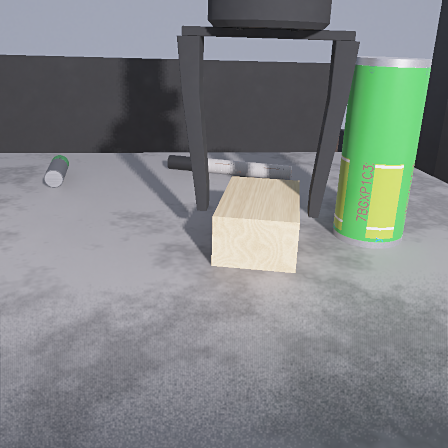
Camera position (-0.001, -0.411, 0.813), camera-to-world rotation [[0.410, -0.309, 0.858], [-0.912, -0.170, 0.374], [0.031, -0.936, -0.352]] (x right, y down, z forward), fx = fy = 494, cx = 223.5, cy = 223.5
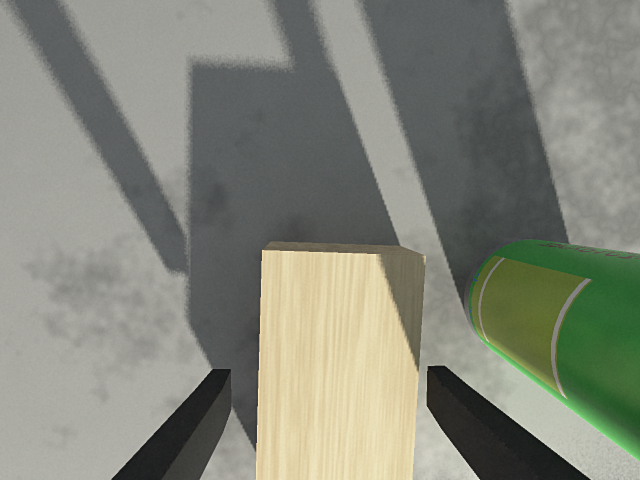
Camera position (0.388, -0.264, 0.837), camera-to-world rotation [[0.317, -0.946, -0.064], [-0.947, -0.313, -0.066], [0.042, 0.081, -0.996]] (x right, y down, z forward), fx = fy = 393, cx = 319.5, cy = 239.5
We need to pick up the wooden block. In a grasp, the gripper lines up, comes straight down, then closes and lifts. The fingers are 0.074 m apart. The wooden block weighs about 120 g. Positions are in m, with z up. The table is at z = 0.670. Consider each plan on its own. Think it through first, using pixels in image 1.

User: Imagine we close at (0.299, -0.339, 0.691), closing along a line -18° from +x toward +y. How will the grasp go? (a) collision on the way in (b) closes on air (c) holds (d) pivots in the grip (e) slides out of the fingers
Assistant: Open fingertips: (270, 254) and (333, 225)
Their height above the table: 0.021 m
Way in: clear.
The fingers overlap it by 0.015 m from their tips.
They meet a corner or a slope.
That's too steep for friction to hold.
Answer: e

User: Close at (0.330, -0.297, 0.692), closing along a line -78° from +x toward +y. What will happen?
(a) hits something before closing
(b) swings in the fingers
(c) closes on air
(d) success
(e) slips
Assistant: Open fingertips: (213, 208) and (311, 218)
Their height above the table: 0.022 m
Way in: clear.
The fingers overlap it by 0.013 m from their tips.
Width at the pads: 0.056 m
Once gripped, the pads press on it head-on.
Weight: about 120 g
Center of mass: (259, 218), 0.001 m horizontally from the middle of where it's gripped
The pads can hold that.
Answer: d
